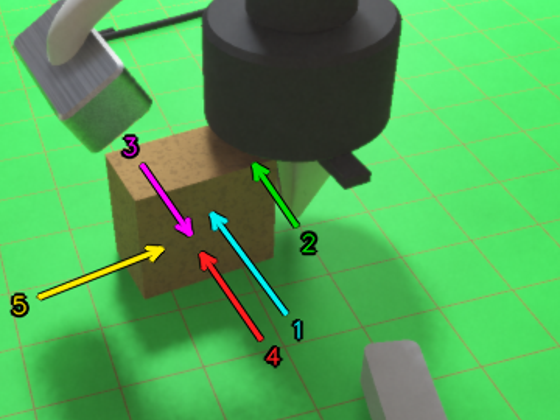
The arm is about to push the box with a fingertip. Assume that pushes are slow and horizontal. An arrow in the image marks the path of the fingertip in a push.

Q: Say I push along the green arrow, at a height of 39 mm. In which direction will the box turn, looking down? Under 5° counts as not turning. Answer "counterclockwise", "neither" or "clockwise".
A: counterclockwise
